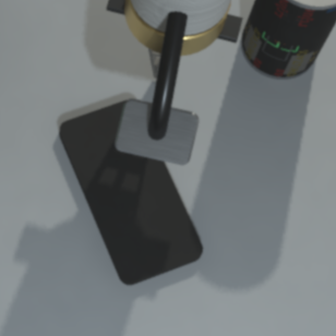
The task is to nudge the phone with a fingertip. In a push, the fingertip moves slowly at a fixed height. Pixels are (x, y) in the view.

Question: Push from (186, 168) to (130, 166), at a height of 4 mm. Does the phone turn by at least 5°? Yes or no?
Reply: Yes
